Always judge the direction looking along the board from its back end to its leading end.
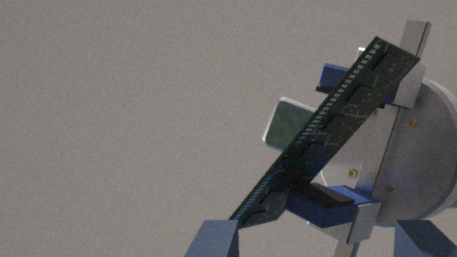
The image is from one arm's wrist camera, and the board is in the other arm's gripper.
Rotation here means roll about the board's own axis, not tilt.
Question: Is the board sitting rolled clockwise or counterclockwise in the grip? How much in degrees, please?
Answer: counterclockwise, 27°
